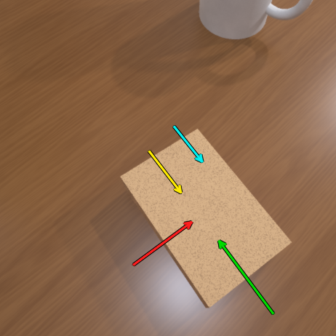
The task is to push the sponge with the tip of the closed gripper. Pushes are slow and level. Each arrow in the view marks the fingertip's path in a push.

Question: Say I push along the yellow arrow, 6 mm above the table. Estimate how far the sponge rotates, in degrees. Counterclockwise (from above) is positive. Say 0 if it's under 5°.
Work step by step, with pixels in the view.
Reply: The push goes from [149, 151] to [180, 192].
In the view, it goes mostly down.
The center of mass is at [201, 213]. Projected to the push's height, it's at [200, 217].
The push's line passes through the center of mass.
Pushing down, through the center of mass, slides it with almost no turn.
Answer: 0
